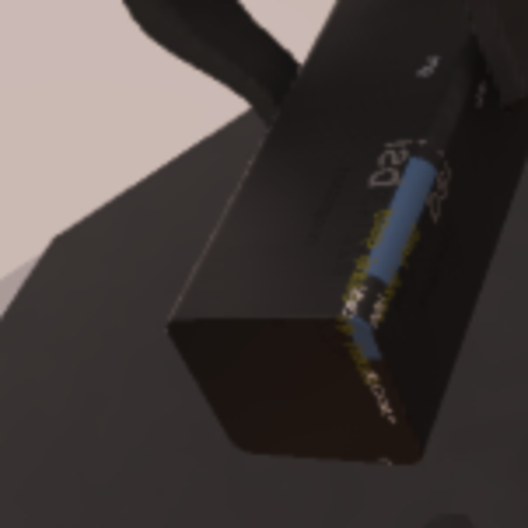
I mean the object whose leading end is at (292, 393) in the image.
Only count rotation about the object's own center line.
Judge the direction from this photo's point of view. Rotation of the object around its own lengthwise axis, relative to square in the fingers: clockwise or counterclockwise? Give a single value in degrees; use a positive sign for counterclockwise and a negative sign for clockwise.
-19

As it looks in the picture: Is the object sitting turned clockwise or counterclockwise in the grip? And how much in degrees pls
Clockwise, 19°

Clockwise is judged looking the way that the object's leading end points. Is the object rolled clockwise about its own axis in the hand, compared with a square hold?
No

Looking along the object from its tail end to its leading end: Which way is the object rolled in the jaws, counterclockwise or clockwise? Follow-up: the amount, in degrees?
Counterclockwise, 19°
